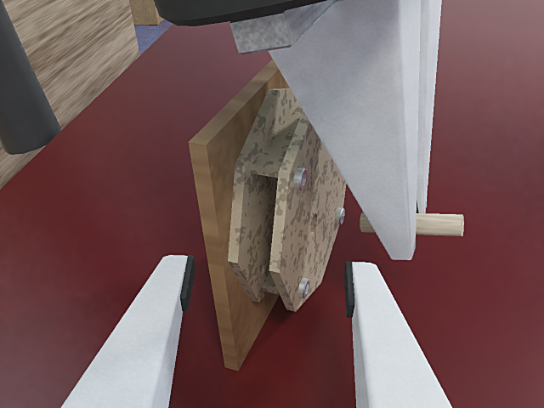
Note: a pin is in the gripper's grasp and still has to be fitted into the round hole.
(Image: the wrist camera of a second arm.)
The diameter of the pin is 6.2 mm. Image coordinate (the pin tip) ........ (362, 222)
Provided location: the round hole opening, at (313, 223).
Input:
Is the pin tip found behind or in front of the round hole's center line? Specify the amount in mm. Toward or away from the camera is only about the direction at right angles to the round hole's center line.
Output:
in front, 1.8 mm
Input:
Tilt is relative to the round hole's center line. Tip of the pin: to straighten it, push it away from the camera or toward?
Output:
Toward
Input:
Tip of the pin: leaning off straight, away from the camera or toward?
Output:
Away
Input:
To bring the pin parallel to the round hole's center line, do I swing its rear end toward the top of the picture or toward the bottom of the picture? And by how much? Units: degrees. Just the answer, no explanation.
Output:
down, 8°
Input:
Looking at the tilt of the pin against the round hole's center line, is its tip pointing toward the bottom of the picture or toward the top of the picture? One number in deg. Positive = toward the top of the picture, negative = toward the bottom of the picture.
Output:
-8
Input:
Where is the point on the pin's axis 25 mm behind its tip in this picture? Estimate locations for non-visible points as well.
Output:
(446, 224)
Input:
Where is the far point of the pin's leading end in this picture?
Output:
(365, 222)
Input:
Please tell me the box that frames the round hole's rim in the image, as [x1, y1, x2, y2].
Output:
[310, 213, 317, 234]
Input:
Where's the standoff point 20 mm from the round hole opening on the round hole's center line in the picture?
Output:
(375, 235)
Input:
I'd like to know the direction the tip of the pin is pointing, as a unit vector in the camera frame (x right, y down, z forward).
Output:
[-0.90, -0.02, 0.43]
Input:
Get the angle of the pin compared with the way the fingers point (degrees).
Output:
93°
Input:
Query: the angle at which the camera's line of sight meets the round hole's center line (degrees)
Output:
75°
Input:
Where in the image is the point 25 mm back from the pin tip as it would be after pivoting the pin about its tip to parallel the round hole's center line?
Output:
(446, 237)
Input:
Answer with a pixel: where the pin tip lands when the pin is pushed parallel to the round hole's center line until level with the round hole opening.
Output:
(314, 212)
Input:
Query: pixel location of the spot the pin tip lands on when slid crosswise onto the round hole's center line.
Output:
(361, 233)
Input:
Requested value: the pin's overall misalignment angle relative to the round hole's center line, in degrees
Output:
11°
